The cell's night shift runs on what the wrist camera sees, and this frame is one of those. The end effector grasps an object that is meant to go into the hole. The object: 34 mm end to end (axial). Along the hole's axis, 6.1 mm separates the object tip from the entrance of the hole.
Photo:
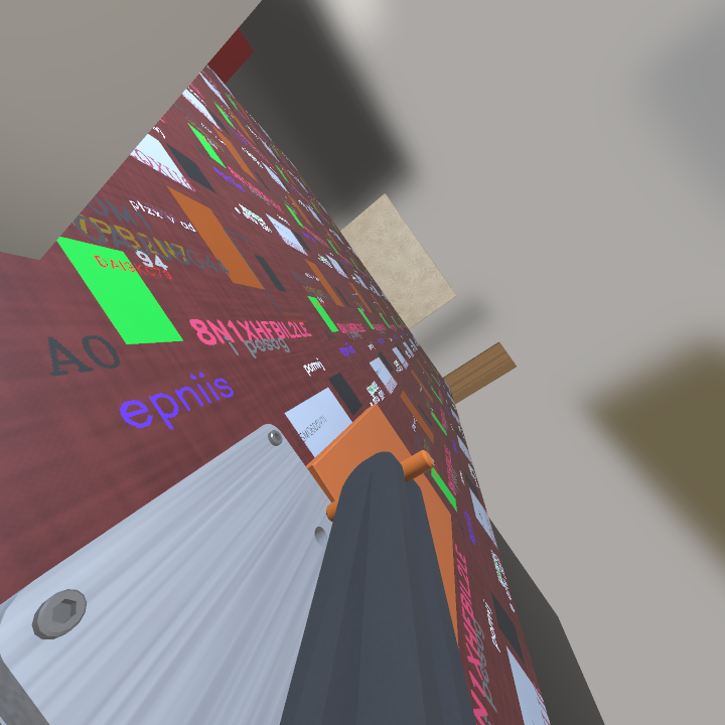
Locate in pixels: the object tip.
(330, 514)

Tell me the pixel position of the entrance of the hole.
(321, 536)

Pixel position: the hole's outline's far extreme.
(326, 533)

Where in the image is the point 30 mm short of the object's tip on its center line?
(417, 464)

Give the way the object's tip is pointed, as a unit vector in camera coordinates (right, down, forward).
[-0.79, 0.56, 0.24]

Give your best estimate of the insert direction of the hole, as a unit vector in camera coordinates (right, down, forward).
[-0.79, 0.56, 0.24]

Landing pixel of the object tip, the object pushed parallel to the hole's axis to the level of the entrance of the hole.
(314, 523)

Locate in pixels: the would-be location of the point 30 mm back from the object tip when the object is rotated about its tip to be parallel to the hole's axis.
(417, 464)

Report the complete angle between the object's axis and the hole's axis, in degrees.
0°
